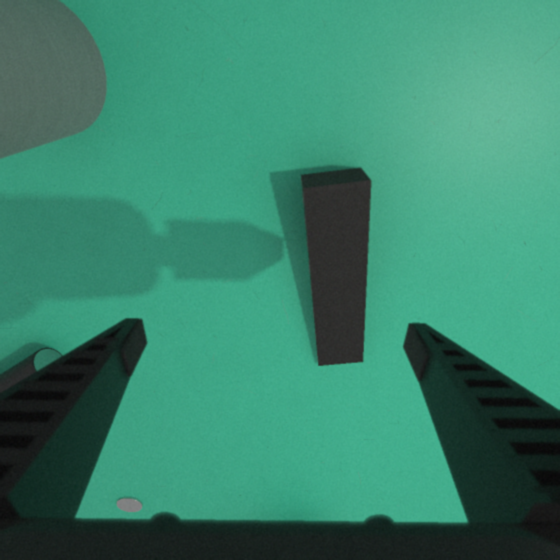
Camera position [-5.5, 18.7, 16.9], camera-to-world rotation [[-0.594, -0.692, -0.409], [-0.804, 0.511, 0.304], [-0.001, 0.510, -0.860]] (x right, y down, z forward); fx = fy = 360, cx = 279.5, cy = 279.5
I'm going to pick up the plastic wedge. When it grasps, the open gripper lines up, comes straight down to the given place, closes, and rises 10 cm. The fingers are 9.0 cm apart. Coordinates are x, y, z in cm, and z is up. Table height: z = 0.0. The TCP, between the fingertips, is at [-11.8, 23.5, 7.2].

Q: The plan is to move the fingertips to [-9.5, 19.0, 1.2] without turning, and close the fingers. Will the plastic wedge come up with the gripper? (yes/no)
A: no

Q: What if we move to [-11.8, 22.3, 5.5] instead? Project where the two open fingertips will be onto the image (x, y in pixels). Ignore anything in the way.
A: [182, 287] and [421, 291]

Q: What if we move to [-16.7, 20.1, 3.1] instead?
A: [302, 308] and [492, 311]

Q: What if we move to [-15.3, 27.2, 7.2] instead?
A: [147, 426] and [362, 429]

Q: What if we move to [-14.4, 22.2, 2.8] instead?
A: [238, 293] and [429, 297]

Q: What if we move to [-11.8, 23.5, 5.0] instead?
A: [162, 297] and [389, 300]

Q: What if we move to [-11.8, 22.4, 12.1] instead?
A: [105, 452] and [519, 457]

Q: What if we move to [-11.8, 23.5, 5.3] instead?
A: [160, 300] and [391, 304]

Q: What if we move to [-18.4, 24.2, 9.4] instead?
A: [246, 489] and [487, 491]
